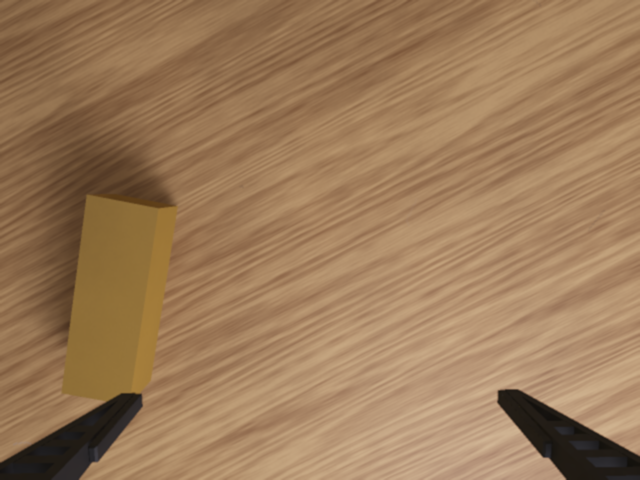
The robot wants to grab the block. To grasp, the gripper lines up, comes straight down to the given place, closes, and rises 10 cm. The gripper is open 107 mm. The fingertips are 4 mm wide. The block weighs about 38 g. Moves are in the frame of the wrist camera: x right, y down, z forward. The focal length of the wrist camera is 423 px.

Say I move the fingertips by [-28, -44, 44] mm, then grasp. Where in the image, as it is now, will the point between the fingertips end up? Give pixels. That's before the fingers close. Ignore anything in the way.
[250, 250]

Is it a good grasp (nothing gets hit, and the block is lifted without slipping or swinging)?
No.

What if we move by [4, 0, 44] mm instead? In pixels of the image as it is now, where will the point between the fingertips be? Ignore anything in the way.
[330, 357]

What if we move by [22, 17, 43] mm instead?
[374, 400]
